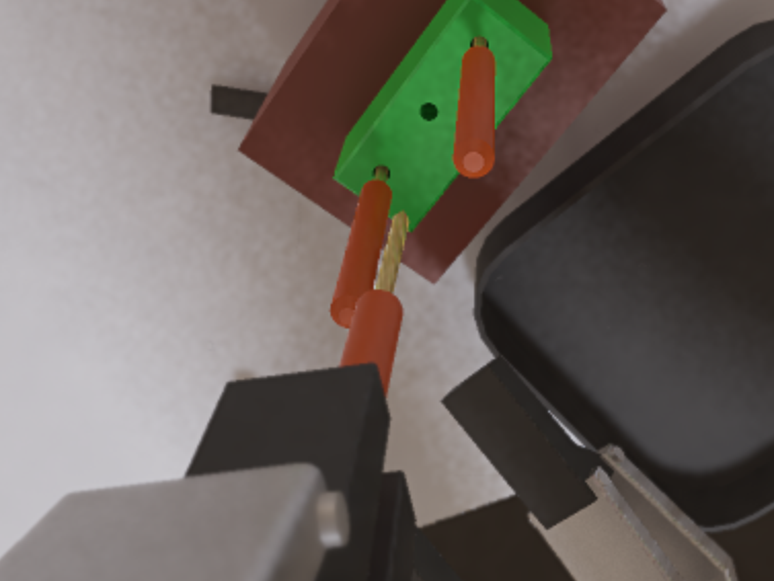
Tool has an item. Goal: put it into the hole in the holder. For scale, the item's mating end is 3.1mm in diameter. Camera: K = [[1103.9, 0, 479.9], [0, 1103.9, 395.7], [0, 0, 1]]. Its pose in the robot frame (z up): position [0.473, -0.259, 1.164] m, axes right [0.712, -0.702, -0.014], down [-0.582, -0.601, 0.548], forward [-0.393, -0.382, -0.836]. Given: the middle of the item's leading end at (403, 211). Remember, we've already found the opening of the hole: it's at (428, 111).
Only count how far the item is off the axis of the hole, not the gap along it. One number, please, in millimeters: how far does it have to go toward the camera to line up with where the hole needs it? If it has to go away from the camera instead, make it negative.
-4.5 mm
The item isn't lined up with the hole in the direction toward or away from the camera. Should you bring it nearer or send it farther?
Farther
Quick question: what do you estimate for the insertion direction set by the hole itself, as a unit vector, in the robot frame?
[0.00, 0.00, -1.00]
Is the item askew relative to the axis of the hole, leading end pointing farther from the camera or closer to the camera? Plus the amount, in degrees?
1° farther
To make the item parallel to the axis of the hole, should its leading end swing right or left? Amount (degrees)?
1° left
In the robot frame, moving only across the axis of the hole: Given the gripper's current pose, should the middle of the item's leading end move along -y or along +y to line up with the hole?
-y
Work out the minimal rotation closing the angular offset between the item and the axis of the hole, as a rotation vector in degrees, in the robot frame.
[1, 0, 0]
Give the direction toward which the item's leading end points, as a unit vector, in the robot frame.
[0.01, -0.02, -1.00]
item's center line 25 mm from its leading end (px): (389, 268)
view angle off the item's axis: 24°
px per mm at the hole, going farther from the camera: 3.9
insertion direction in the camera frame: [0.01, -0.55, 0.84]
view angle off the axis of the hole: 19°
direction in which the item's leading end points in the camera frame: [0.04, -0.54, 0.84]
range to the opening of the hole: 28.2 cm
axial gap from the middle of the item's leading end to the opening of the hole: 71.2 mm
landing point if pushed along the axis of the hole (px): (424, 92)
